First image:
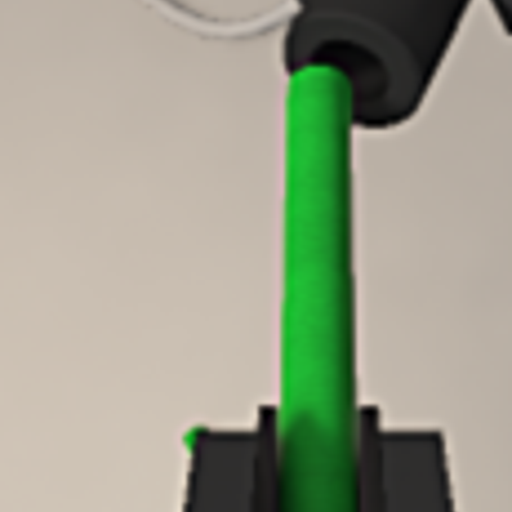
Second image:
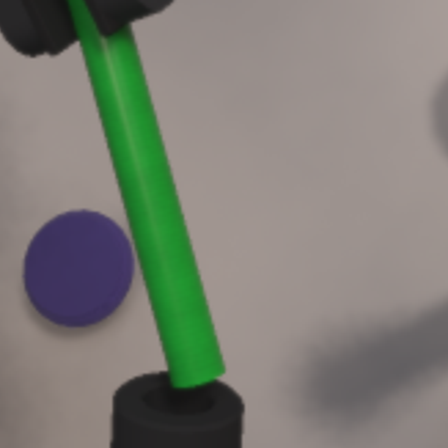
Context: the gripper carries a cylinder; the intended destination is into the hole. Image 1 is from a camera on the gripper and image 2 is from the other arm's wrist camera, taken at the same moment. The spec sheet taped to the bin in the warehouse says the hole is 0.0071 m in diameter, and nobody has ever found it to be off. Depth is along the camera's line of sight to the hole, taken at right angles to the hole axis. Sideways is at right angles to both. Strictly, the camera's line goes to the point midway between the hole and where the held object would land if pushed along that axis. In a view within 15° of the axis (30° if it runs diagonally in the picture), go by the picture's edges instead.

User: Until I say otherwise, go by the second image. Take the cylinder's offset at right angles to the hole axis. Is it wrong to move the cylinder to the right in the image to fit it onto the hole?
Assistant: Yes
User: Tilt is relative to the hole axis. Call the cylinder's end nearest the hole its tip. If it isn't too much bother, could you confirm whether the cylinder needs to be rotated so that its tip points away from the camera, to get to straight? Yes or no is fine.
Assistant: Yes
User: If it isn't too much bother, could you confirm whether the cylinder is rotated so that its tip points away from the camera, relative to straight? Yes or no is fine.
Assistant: No
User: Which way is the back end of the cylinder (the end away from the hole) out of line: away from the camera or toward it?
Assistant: Away from the camera
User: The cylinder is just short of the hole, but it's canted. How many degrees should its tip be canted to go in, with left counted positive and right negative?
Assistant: +19°
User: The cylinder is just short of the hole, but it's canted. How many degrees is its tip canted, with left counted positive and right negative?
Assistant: -19°
